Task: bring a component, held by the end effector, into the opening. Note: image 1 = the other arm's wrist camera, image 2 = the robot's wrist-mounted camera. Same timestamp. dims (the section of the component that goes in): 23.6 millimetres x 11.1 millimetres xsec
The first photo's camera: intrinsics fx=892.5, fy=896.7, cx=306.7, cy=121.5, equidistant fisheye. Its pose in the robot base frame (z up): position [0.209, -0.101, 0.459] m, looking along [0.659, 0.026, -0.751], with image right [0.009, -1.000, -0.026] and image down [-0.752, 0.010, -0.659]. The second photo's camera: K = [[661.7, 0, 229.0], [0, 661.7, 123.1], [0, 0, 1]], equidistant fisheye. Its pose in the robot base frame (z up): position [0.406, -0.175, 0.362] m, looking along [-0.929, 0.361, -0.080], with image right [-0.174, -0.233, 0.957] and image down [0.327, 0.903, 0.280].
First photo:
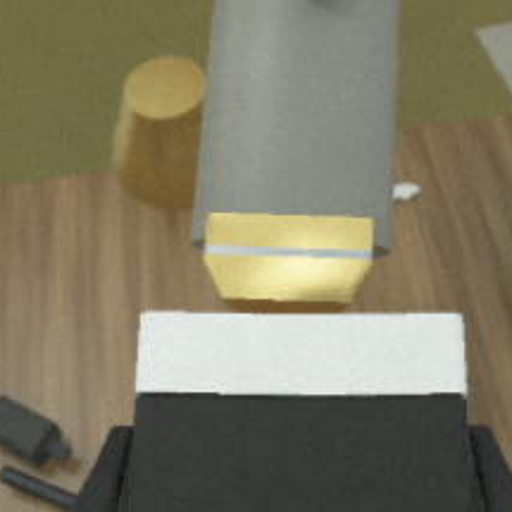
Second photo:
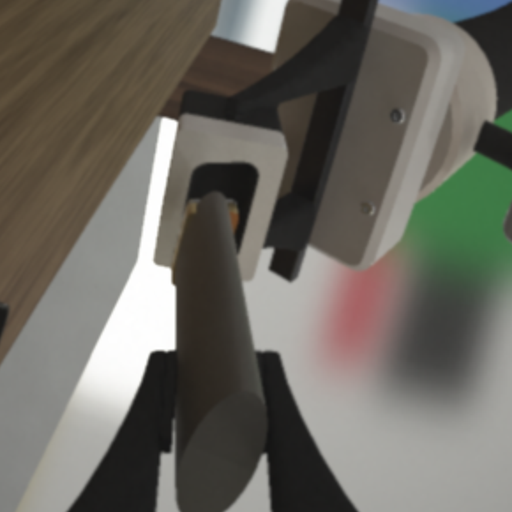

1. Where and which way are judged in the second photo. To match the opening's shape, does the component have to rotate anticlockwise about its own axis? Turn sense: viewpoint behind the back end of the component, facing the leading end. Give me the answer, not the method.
Yes
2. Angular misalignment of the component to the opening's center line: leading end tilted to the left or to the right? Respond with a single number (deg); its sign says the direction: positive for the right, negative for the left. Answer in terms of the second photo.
-3
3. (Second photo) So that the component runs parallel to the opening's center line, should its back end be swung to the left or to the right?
Left
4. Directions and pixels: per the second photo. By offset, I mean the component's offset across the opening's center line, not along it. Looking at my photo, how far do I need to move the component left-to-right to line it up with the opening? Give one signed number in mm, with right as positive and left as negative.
+4 mm
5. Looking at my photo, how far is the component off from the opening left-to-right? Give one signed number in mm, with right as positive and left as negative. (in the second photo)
-4 mm
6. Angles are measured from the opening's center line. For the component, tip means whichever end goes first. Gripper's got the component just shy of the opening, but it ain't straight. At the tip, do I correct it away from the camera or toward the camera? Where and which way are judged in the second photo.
Toward
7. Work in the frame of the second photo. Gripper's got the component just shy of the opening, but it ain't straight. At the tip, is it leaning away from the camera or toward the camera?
Away
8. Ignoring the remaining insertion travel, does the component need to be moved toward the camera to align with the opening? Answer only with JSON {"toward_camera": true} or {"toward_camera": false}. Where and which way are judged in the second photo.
{"toward_camera": true}
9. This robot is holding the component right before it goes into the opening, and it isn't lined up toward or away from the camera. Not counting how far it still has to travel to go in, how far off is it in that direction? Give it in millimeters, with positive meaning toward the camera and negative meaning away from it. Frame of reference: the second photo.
-2 mm
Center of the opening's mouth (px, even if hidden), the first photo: x=302, y=345
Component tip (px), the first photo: x=286, y=308
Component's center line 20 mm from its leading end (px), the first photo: x=294, y=176
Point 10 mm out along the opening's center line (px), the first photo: x=302, y=275
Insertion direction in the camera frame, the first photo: [0.00, 0.86, -0.50]
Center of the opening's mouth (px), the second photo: x=217, y=210
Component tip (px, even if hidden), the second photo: x=200, y=228
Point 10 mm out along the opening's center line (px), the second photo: x=217, y=231
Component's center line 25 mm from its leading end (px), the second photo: x=204, y=287
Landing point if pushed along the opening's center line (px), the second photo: x=201, y=215
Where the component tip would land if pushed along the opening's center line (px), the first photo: x=285, y=352
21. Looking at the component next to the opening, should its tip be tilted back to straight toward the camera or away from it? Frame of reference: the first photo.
Its tip should be tilted back toward the camera.
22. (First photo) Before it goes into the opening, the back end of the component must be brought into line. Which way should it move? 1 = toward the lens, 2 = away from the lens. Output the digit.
2
